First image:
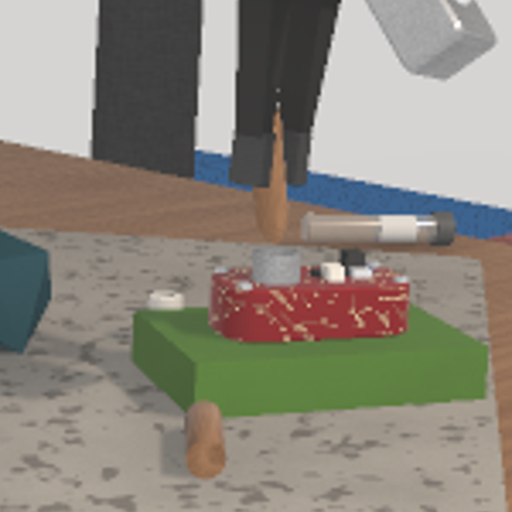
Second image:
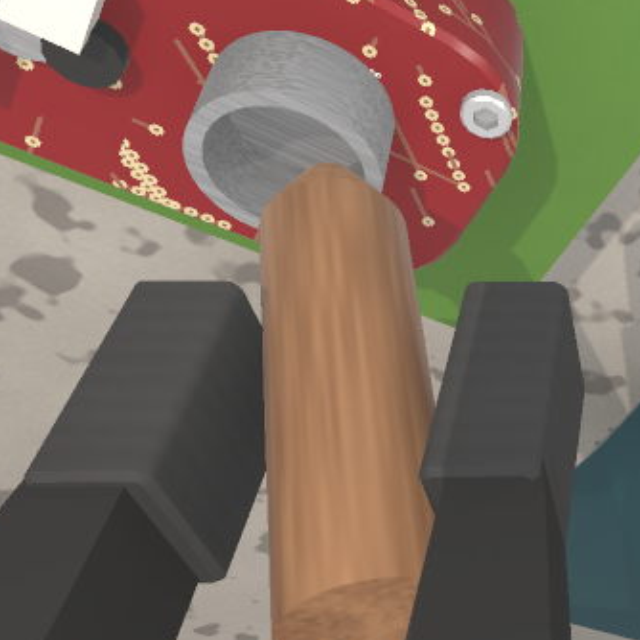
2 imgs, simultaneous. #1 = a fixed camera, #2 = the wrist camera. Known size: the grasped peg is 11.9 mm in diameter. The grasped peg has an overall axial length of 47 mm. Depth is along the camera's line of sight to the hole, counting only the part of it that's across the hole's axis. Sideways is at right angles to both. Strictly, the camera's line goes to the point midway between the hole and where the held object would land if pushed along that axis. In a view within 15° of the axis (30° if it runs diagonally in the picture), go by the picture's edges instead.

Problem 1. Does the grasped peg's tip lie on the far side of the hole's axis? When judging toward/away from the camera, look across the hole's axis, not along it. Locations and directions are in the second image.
no
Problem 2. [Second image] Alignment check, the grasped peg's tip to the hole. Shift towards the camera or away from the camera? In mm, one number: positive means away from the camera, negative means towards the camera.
3.7
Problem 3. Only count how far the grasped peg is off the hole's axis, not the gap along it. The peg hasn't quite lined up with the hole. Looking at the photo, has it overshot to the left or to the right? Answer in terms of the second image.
It has overshot to the right.
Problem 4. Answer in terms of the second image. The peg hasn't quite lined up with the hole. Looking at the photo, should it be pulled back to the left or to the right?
It should be pulled back to the left.
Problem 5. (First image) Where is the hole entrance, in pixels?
[277, 250]
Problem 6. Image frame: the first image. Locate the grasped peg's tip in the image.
[273, 241]
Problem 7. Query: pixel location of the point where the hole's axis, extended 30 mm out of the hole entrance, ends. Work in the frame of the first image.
[282, 166]
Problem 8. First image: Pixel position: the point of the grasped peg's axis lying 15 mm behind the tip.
[270, 201]
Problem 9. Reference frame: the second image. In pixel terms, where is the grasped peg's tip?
[330, 182]
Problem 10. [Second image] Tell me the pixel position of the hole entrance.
[286, 170]
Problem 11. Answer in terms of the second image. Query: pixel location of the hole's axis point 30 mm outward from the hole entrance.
[213, 407]
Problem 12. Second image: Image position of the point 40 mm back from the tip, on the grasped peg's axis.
[365, 540]
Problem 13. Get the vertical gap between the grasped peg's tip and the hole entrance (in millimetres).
4.2 mm
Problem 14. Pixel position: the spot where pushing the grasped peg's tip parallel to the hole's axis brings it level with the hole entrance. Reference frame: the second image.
[337, 155]
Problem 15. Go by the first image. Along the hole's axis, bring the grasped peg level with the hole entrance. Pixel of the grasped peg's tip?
[272, 253]
